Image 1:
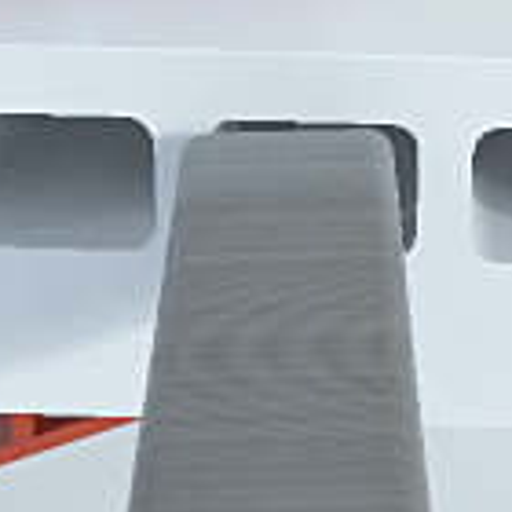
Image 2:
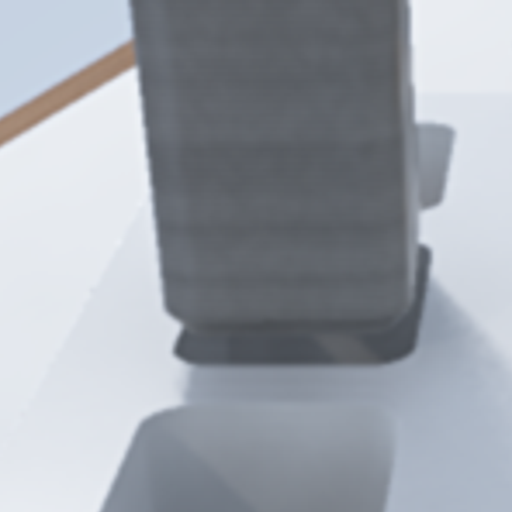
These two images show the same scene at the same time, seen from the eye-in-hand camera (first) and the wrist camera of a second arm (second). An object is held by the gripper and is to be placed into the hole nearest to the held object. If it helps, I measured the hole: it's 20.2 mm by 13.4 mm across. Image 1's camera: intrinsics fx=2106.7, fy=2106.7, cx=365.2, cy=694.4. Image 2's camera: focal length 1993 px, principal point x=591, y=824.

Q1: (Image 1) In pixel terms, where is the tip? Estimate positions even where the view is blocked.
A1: x=289, y=194

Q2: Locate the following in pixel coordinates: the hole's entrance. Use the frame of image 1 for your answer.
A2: x=312, y=190

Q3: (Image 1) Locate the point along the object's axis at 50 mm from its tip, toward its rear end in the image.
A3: x=284, y=422

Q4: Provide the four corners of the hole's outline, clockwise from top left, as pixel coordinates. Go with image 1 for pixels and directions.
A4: x=206, y=118, x=420, y=125, x=415, y=260, x=209, y=253

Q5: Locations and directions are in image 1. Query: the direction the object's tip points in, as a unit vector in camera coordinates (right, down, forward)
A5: [-0.02, -0.54, 0.84]

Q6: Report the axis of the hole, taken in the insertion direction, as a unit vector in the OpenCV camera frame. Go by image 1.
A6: [0.04, -0.54, 0.84]

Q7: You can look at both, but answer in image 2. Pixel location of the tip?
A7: x=301, y=285

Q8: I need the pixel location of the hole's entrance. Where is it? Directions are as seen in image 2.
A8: x=309, y=298

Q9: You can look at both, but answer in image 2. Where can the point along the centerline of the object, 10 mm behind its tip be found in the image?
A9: x=287, y=102

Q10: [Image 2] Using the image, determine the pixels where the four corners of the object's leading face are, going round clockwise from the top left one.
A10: x=223, y=242, x=402, y=241, x=389, y=333, x=185, y=336

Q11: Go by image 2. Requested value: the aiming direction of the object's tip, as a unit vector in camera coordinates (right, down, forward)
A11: [0.00, 0.85, 0.53]

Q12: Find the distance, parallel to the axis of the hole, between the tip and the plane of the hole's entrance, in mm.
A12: 1.6 mm

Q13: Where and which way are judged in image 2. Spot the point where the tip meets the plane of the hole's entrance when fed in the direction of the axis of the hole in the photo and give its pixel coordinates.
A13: x=303, y=312

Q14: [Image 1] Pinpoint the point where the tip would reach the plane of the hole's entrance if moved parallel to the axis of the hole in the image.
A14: x=290, y=188

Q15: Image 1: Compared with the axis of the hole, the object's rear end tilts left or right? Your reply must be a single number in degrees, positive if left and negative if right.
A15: -3

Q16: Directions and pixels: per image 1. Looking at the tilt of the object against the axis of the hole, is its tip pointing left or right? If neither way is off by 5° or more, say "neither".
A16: neither

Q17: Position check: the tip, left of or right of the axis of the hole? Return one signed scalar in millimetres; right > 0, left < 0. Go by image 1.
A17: -2.2

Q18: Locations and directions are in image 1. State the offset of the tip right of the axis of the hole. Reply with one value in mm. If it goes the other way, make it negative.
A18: -2.2

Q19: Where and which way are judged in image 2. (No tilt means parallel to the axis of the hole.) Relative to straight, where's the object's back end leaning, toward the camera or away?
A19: It's leaning away from the camera.
